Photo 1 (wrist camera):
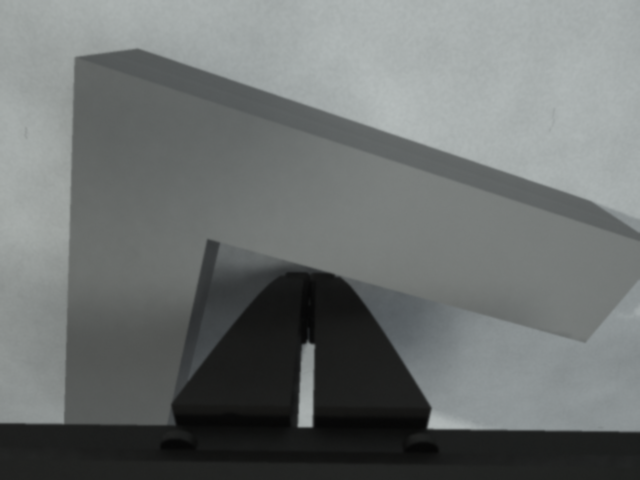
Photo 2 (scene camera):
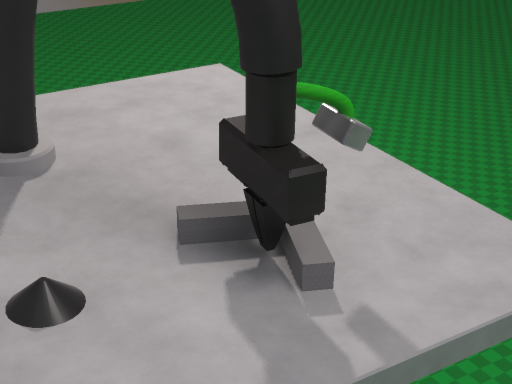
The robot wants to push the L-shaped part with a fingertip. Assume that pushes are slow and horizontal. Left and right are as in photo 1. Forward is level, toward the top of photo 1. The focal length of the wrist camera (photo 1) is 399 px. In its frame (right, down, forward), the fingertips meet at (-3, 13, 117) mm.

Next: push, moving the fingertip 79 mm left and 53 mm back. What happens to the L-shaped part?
It slides, and turns clockwise by about 20° (seen from above).

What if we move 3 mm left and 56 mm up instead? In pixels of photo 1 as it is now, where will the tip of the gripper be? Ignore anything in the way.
(285, 475)

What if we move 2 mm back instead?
(310, 289)
